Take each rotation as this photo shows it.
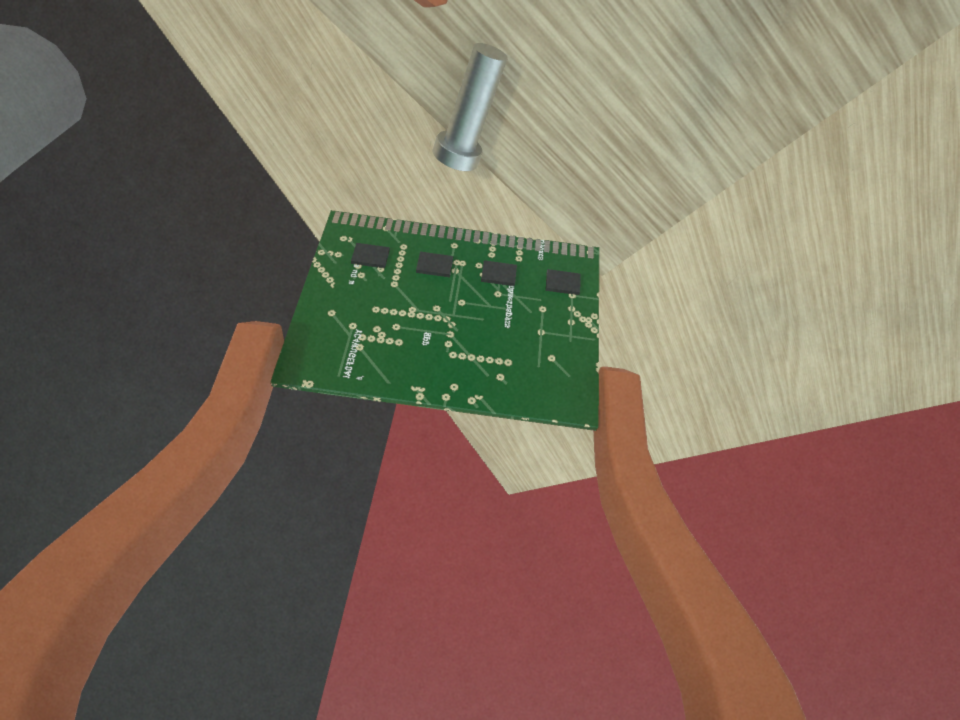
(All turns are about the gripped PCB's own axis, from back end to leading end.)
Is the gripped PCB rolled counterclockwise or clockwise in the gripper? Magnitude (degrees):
counterclockwise, 2 degrees
